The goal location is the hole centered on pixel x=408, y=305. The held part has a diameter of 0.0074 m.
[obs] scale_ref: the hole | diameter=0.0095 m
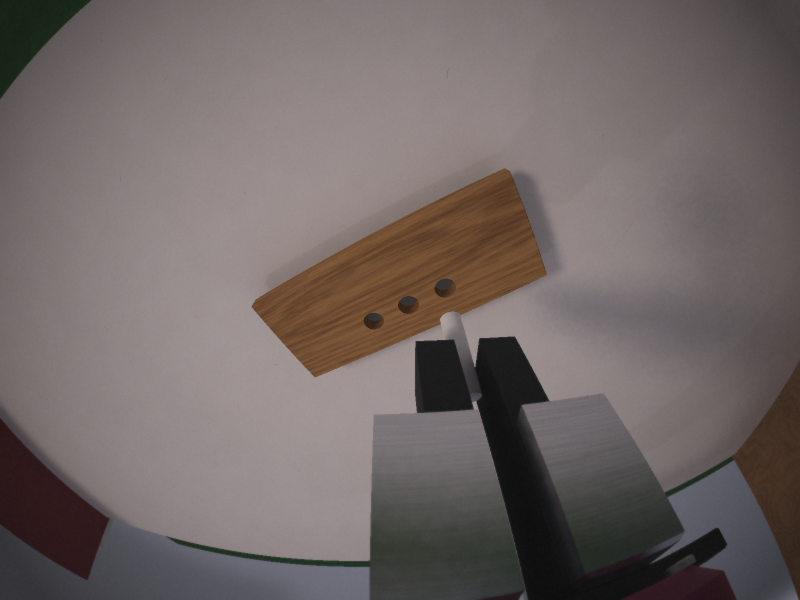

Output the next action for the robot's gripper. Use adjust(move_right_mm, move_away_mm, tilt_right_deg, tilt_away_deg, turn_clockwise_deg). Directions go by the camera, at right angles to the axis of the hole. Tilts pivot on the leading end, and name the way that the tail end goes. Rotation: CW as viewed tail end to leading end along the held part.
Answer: adjust(-15.4, 11.7, -2, -17, 0)
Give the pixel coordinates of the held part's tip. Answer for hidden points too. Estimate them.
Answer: (450, 318)
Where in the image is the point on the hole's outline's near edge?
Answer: (406, 296)
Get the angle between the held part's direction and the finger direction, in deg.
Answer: 22 degrees
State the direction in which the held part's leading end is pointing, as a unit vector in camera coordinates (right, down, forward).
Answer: [-0.11, -0.75, 0.66]
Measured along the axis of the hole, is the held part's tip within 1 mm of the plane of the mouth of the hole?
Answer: no
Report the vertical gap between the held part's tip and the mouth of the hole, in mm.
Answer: 31 mm
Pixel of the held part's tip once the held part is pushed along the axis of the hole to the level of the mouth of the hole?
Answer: (439, 276)
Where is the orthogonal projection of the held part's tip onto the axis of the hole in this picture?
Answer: (412, 350)
